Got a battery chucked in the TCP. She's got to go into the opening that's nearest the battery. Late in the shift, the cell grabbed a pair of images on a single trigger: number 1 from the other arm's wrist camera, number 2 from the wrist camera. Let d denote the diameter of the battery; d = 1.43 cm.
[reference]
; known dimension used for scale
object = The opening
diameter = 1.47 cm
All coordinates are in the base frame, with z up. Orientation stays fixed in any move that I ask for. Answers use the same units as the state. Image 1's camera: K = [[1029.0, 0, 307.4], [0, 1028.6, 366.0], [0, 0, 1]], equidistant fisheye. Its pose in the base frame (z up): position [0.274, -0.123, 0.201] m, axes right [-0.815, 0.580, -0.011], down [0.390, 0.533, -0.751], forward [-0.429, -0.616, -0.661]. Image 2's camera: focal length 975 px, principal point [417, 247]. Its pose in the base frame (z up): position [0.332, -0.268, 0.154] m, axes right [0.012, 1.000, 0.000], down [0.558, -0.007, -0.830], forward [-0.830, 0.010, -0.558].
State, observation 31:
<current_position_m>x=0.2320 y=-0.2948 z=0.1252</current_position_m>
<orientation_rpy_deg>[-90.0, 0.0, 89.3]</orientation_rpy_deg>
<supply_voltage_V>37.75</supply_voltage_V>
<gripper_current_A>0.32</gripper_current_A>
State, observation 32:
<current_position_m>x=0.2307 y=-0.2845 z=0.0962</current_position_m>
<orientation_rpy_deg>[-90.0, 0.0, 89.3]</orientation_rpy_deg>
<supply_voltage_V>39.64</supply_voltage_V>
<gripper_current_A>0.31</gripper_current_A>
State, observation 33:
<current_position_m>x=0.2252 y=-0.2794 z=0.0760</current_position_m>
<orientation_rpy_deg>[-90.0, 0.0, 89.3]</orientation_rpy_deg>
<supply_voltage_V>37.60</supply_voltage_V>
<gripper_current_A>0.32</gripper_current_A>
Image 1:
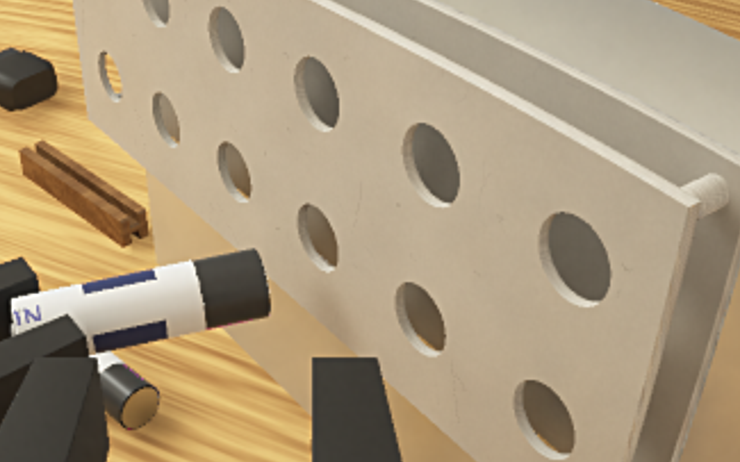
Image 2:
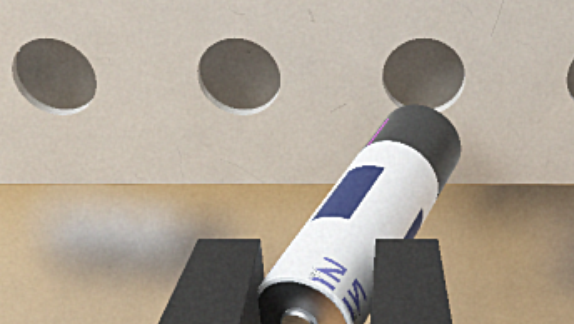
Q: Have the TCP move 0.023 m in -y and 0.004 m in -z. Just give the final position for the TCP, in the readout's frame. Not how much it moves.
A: x=0.2252 y=-0.3024 z=0.0720

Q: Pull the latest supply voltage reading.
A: 37.60 V
